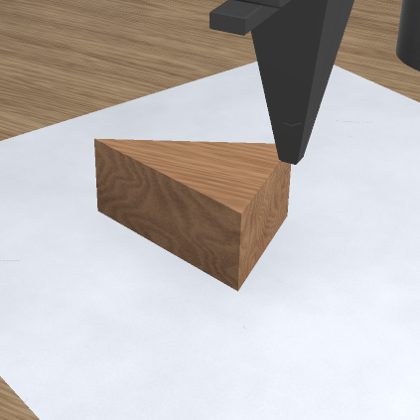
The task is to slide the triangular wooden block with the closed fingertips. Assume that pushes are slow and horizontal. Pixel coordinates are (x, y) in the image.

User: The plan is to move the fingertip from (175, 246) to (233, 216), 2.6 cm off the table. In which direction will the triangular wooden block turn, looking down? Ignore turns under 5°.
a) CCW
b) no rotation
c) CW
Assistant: a
